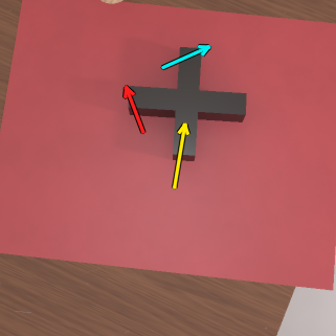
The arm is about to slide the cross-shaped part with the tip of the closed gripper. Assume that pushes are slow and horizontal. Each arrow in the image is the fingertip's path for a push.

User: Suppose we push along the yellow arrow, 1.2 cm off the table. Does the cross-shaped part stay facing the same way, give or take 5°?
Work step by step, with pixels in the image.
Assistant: The push goes from (174, 187) to (184, 124).
In the image, it goes mostly up.
The center of mass is at (187, 104).
The push's line passes through the center of mass.
Pushing up, through the center of mass, slides it with almost no turn.
Answer: Yes.
